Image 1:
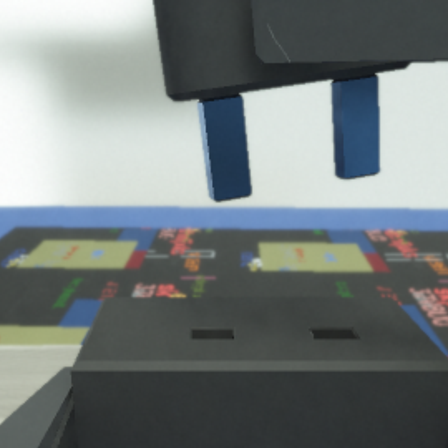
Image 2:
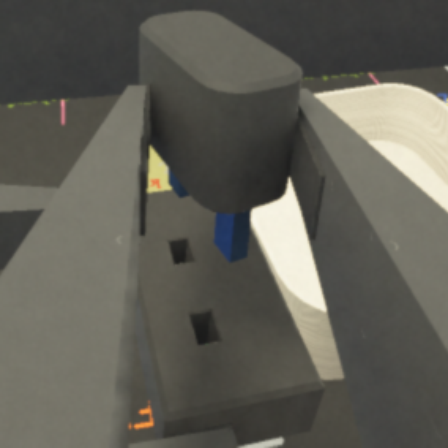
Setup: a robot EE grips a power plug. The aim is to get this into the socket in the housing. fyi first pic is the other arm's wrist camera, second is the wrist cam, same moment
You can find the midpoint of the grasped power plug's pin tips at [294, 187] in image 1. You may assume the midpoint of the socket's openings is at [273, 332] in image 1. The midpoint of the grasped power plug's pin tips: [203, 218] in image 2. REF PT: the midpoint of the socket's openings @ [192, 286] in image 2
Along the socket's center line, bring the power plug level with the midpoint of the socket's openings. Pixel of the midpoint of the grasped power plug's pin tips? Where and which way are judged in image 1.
[285, 332]

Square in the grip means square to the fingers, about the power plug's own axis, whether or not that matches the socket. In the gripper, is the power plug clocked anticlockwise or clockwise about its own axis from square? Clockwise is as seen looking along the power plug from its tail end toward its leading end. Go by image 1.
Anticlockwise

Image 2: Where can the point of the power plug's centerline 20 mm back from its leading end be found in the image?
[208, 139]

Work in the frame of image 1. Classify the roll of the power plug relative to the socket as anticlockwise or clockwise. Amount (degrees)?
12 deg anticlockwise

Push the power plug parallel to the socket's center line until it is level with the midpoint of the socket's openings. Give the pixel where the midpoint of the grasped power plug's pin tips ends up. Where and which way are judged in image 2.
[195, 294]

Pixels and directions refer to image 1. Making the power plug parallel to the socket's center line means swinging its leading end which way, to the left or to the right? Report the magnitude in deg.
8 deg left

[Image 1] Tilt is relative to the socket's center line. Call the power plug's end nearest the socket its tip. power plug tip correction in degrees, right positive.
-8

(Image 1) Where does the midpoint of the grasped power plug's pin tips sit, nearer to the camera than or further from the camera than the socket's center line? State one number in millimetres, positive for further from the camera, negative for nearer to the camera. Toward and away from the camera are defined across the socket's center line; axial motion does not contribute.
0.5

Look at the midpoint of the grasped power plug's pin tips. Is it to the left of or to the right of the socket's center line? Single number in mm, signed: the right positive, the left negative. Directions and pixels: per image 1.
2.3

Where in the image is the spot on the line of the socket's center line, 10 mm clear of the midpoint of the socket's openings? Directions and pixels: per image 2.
[195, 258]

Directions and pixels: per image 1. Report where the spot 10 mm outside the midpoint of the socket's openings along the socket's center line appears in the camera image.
[276, 279]
